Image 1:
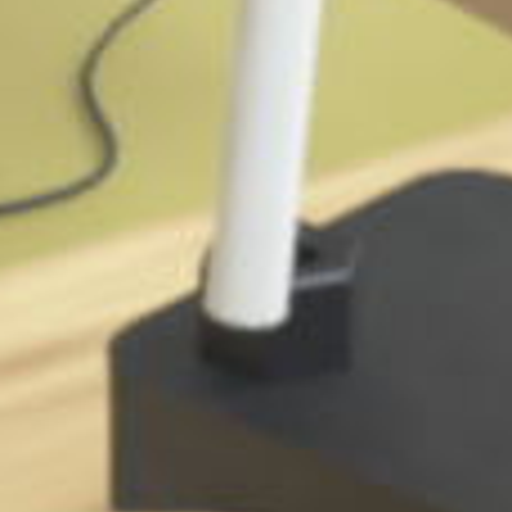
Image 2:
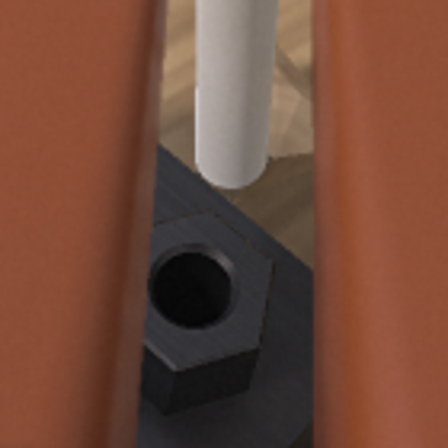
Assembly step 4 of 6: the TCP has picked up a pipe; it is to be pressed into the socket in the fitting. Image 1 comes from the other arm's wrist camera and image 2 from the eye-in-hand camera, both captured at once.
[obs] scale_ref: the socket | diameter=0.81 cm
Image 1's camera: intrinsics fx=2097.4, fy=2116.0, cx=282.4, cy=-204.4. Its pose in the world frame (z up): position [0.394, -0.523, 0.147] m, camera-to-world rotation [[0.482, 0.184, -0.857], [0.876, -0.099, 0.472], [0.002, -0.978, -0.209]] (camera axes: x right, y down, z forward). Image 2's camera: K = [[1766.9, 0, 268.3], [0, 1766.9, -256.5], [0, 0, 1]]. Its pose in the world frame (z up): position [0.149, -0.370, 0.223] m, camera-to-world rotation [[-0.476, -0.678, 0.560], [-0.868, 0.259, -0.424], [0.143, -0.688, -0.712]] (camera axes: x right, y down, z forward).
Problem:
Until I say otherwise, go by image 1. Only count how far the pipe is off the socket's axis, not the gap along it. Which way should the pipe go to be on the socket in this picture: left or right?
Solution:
right
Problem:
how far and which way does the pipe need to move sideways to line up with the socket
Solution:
3.6 mm right
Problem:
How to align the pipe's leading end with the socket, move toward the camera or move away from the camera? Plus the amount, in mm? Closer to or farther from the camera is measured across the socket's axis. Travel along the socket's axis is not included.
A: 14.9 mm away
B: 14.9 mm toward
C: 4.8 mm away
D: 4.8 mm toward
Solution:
A
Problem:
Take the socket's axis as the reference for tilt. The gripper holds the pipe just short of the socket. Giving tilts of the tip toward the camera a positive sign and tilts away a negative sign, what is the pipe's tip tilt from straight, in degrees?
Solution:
+3°
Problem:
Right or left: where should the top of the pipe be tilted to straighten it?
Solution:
left
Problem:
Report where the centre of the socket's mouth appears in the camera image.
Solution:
(280, 249)
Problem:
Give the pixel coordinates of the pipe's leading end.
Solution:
(244, 308)
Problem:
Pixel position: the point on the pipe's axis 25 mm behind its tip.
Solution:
(272, 57)
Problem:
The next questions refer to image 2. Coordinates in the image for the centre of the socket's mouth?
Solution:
(193, 285)
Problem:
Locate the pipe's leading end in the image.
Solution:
(231, 155)
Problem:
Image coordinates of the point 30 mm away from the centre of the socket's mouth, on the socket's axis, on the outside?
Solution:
(231, 127)
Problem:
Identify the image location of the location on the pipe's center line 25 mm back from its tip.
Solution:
(236, 30)
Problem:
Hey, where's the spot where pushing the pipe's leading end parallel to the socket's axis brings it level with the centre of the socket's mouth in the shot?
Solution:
(230, 158)
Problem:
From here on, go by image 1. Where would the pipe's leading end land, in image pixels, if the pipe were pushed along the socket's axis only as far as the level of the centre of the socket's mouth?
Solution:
(244, 314)
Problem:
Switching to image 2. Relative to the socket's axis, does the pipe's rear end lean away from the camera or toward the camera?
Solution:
toward
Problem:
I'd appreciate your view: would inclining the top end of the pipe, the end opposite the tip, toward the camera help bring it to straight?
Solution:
No
